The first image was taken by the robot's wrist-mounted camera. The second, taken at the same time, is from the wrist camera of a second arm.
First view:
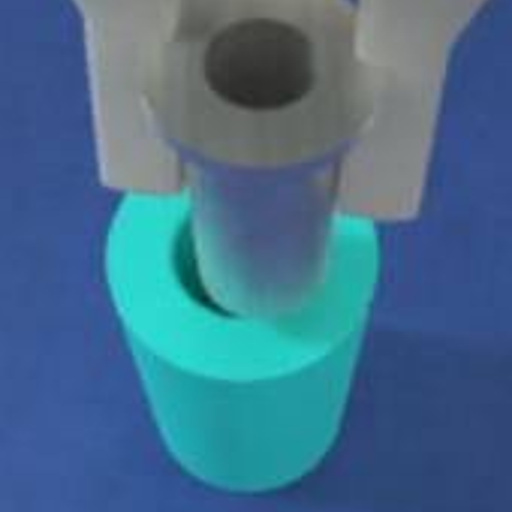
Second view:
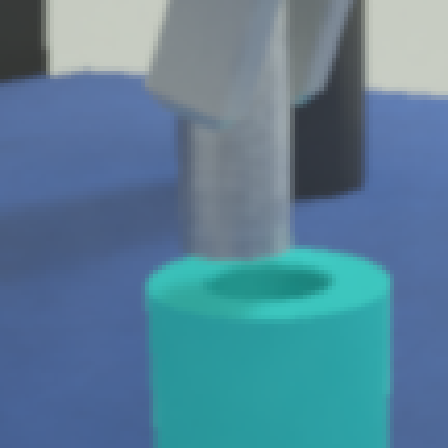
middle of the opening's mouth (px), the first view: [241, 252]
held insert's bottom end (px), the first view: [263, 261]
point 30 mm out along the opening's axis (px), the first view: [233, 86]
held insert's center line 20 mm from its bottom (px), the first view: [262, 157]
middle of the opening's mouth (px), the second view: [268, 280]
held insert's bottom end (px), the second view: [236, 246]
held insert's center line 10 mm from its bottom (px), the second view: [234, 158]
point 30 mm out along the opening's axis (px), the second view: [264, 14]
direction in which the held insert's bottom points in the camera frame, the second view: [0.01, 0.96, 0.28]
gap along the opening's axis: 4 mm
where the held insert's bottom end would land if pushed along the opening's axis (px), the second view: [236, 283]
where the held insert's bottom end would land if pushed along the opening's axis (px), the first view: [263, 279]
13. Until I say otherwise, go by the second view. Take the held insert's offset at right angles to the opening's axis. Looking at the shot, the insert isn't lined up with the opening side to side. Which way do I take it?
Right
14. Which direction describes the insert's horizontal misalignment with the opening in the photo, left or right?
Left
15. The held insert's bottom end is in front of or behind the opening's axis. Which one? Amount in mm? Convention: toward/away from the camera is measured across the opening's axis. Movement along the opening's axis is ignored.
1 mm in front
